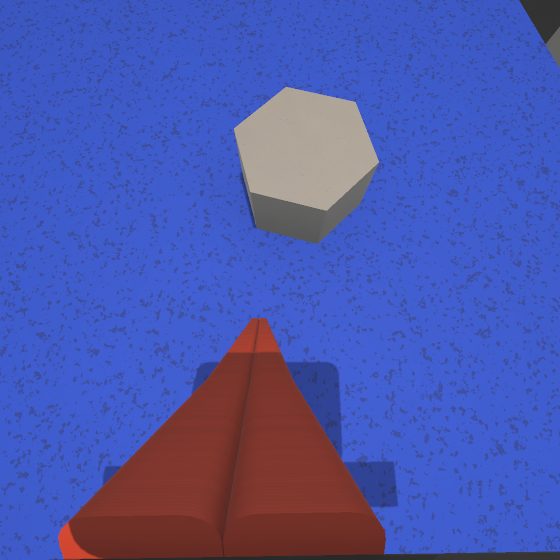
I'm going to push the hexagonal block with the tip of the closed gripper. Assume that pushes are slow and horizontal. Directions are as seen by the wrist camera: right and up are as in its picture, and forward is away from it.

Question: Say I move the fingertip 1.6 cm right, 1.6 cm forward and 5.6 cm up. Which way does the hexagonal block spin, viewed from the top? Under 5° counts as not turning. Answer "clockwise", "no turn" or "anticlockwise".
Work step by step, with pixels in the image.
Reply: The push goes from (259, 326) to (293, 210).
In the image, it goes mostly up.
The center of mass is at (302, 169). Projected to the push's height, it's at (301, 183).
The push's line passes through the center of mass.
Pushing up, through the center of mass, slides it with almost no turn.
Answer: no turn
